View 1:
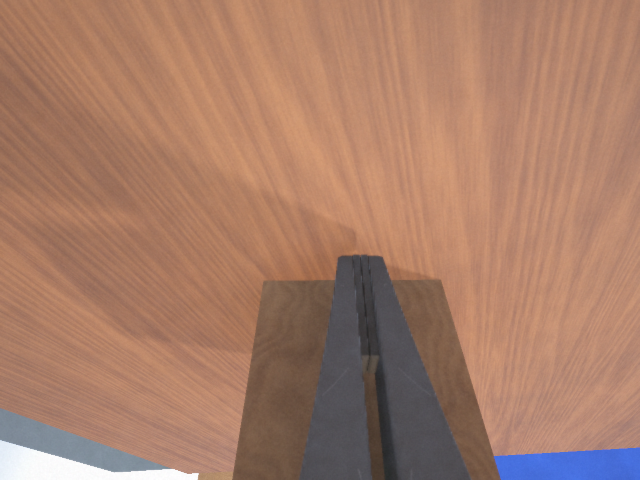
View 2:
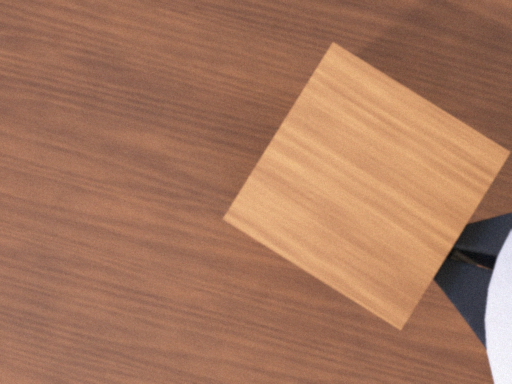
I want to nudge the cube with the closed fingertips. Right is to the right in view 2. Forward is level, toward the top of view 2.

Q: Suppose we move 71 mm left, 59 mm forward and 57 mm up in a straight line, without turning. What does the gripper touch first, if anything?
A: The cube
